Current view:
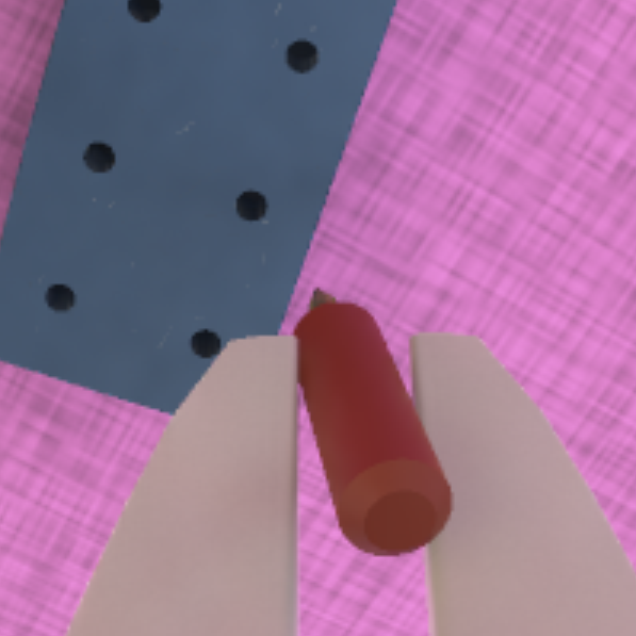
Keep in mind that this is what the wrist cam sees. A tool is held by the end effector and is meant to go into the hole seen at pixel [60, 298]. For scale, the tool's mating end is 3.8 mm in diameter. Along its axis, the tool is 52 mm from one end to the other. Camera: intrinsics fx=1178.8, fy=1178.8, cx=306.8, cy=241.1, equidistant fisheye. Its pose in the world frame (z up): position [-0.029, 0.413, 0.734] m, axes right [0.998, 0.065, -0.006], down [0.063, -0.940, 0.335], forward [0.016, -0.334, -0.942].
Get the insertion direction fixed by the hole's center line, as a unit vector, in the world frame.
[0.00, 0.00, -1.00]
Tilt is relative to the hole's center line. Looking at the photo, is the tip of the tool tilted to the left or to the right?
To the left.
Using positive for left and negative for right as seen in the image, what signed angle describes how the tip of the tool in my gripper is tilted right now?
8.0°
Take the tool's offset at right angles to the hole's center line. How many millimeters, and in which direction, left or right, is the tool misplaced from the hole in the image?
32.4 mm, right
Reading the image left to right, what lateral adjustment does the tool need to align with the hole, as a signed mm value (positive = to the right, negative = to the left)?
-32.4 mm
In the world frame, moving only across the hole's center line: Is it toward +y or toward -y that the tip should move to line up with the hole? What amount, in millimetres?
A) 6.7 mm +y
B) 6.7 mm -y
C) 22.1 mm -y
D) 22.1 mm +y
B
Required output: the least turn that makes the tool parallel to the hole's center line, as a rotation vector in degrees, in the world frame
[-1, -8, 0]
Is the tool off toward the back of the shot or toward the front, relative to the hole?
Toward the front
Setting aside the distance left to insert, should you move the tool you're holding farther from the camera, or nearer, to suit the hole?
Farther
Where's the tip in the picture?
(316, 289)
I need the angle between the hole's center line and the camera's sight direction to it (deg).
25.4
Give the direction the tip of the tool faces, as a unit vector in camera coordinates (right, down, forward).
[-0.13, -0.35, 0.93]
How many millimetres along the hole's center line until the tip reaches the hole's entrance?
7.5 mm
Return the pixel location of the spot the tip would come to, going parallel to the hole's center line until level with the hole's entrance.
(316, 268)
